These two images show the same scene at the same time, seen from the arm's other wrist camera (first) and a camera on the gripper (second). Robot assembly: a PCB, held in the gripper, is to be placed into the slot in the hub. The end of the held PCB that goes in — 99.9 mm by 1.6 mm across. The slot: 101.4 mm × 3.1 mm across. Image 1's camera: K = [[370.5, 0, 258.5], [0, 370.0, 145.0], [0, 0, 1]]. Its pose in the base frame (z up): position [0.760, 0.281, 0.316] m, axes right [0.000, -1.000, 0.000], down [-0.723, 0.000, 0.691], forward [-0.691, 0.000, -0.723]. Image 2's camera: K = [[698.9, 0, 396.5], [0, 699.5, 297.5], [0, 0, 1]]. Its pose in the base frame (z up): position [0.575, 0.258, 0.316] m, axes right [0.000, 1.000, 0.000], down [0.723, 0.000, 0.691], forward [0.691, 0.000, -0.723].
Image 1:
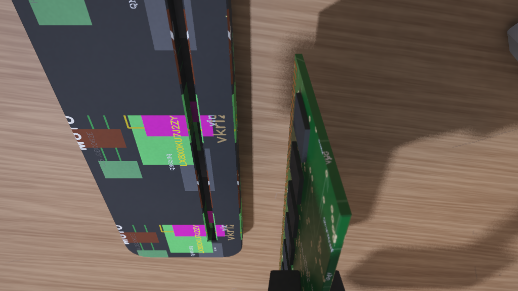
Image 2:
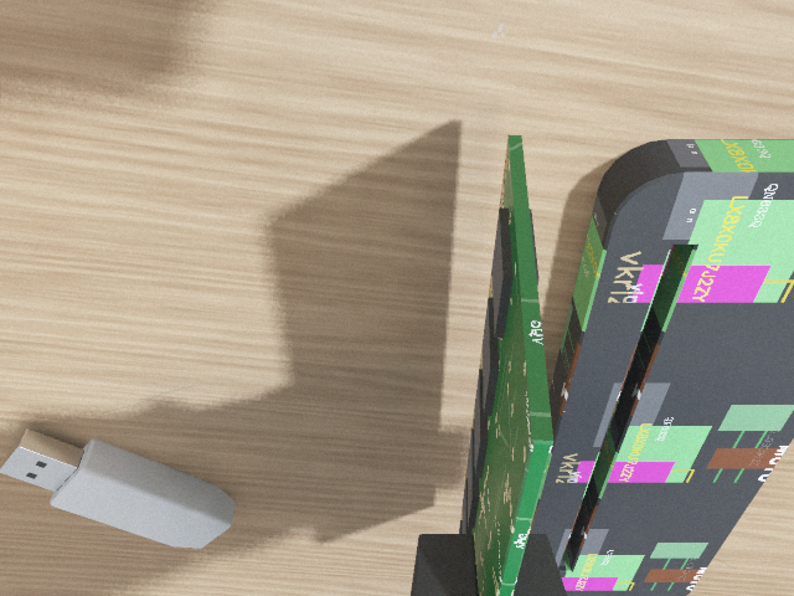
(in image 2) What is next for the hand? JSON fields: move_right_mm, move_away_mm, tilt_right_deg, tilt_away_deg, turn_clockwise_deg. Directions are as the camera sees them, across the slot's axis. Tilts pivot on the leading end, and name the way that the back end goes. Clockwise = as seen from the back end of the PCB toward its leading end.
{"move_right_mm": 20.4, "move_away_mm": 25.9, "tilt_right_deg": 4, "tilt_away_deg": 1, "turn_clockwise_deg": 0}
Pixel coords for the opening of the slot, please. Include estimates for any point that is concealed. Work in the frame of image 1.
(197, 144)
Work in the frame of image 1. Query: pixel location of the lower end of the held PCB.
(286, 194)
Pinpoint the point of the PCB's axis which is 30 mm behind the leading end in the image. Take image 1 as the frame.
(301, 285)
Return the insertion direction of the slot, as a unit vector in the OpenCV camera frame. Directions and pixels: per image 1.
[0.00, -0.69, 0.72]
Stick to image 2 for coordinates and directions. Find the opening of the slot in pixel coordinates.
(608, 452)
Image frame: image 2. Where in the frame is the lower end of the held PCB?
(480, 396)
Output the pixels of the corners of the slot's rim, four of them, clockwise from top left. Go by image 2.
(670, 253), (692, 253), (572, 570), (559, 570)
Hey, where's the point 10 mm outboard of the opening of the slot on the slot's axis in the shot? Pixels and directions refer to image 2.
(621, 499)
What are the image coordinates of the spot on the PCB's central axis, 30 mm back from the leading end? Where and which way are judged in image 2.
(483, 567)
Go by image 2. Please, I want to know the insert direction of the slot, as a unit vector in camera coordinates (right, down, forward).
[0.00, -0.69, 0.72]
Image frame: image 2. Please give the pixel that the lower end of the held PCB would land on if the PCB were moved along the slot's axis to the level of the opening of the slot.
(479, 385)
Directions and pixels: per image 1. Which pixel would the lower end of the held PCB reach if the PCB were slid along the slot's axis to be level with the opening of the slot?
(286, 189)
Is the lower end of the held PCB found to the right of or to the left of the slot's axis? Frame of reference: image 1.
Right
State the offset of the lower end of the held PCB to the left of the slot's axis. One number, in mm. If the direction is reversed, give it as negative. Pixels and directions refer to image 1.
-27.4
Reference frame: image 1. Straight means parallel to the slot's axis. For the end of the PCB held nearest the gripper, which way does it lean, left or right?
right
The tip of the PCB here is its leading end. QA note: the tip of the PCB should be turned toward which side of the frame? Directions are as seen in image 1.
Right
